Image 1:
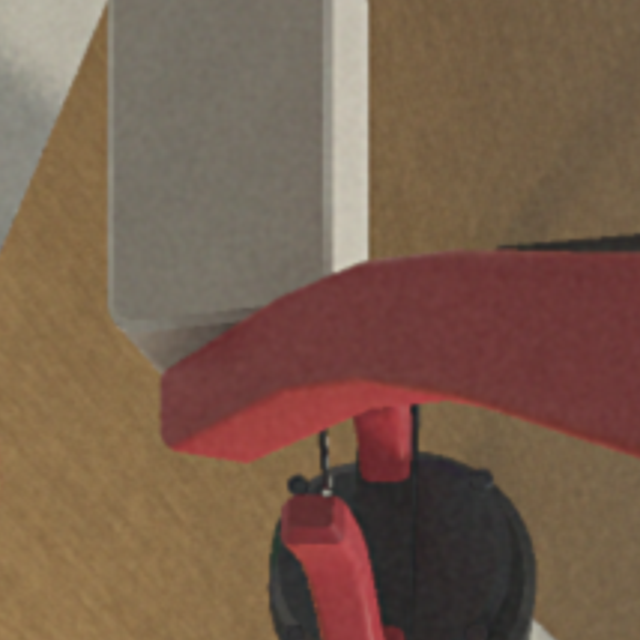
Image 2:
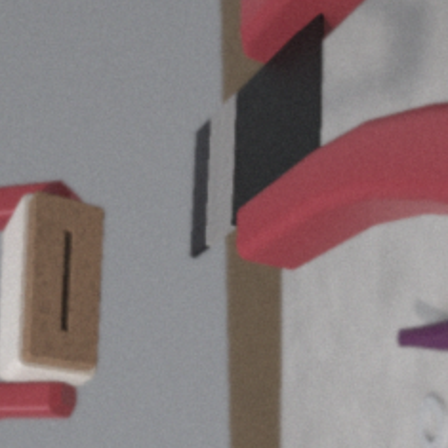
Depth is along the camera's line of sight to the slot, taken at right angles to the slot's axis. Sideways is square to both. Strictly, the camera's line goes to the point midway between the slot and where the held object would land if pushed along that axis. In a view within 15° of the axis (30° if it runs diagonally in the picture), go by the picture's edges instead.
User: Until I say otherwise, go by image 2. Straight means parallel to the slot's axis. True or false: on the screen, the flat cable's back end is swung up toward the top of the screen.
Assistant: True
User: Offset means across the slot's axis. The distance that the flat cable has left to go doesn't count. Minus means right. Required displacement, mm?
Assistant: 5.2 mm
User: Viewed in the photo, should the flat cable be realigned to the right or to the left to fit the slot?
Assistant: Left
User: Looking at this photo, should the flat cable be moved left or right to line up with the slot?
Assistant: It should be moved left.
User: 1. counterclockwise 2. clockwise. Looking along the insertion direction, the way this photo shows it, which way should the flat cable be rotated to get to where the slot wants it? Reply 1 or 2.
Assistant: 1
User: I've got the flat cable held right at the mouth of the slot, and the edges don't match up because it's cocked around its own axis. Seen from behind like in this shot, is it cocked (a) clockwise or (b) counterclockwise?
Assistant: a
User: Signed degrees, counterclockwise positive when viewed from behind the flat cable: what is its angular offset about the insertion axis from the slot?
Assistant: -4
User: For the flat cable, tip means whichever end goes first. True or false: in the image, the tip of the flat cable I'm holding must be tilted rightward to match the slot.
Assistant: True
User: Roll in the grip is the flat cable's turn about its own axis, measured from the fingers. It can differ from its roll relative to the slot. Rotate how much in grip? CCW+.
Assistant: +6°
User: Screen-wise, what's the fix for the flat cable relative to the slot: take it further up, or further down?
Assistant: Take it further up on the screen.
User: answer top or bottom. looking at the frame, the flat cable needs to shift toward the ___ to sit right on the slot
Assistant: top
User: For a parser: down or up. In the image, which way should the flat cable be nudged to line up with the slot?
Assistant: up
